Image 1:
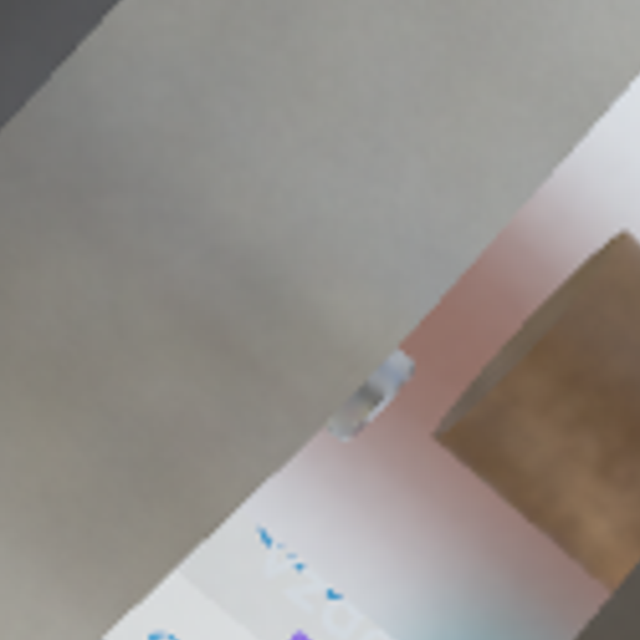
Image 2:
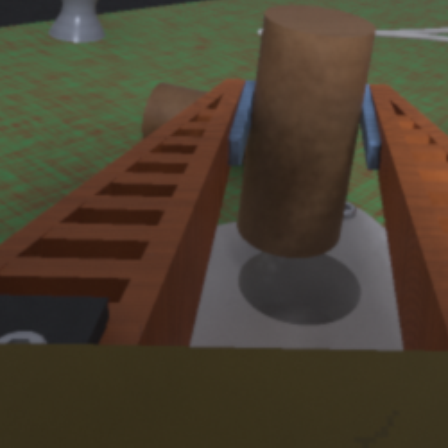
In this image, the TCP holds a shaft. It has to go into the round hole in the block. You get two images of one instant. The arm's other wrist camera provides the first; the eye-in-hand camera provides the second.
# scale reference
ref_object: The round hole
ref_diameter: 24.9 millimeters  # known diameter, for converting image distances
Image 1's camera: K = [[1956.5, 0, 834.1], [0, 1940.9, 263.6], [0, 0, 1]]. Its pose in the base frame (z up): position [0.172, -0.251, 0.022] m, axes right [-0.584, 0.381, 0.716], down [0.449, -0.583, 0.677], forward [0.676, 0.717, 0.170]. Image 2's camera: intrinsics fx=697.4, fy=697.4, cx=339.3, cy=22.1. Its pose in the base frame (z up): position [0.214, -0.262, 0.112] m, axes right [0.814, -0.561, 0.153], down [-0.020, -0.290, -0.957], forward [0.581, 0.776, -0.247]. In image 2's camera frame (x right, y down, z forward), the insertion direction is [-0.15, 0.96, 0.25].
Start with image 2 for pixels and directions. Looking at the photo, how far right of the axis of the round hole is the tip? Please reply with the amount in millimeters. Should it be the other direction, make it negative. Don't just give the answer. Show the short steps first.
Tip at (288, 227), round hole at (300, 283)
Gap along the axis ≈ 8.2 mm
Pushed straight in, it lands at (283, 262)
Its miss has a component of 19.5 px left
Scale that way ≈ 4.87 px/mm
Offset = 19.5 / 4.87 = 4.0 mm
=> -4.0

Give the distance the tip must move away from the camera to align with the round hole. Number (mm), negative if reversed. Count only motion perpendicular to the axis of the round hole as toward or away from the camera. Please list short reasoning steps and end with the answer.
Image 2: tip at (288, 227), round hole at (300, 283)
Image 1: tip at (529, 332), round hole at (398, 316)
Let g be the gap along the axis, d the offset away from image 2's camera, and s the offset to the right in image 2
s ≈ -4.0 mm
In image 2 it looks 10.3 mm out along the axis: 0.82 g + 0.57 d + 0.01 s = 10.3
In image 1 it looks 8.1 mm out along the axis: 1.0 g - 0.03 d - 0.01 s = 8.1
Solving: g = 8.2 mm, d = 6.3 mm
=> -6.3
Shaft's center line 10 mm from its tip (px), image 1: (626, 419)
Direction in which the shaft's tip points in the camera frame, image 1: [-0.72, -0.68, -0.17]
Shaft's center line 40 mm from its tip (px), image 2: (316, 44)
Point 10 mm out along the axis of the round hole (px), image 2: (307, 239)
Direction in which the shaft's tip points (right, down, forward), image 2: [-0.15, 0.96, 0.25]
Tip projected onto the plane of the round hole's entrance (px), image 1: (448, 260)
